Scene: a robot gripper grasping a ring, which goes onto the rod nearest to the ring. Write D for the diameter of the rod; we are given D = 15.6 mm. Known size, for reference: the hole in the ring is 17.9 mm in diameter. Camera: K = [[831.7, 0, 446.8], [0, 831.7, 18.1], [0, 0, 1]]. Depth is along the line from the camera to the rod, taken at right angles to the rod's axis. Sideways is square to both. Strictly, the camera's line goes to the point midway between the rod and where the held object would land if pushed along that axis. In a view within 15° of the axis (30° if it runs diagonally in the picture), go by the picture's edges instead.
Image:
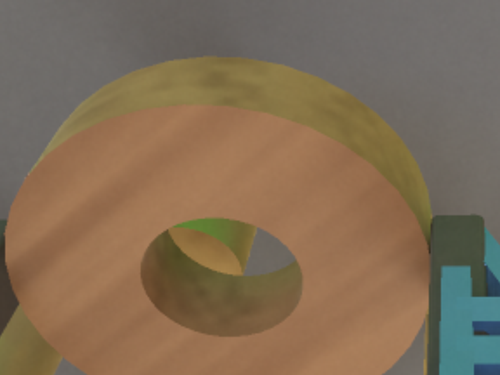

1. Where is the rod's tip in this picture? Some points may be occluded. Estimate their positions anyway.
(184,270)
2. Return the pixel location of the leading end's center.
(239,221)
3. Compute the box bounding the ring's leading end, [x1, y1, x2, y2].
[41, 56, 430, 354]
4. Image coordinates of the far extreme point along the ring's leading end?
(193,347)
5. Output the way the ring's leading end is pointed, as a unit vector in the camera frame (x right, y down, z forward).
[-0.02, -0.47, 0.88]
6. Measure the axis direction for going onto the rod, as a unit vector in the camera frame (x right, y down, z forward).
[0.00, -0.48, 0.88]
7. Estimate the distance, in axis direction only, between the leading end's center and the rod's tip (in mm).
6.4 mm
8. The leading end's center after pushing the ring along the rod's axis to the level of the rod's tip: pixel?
(250,186)
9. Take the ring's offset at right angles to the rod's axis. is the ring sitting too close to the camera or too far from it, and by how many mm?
too close to the camera, 17.6 mm
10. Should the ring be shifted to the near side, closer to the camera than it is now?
No
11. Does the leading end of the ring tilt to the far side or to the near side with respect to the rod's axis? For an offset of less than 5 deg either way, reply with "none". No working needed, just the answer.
none
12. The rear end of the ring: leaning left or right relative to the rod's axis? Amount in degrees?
right, 1 deg
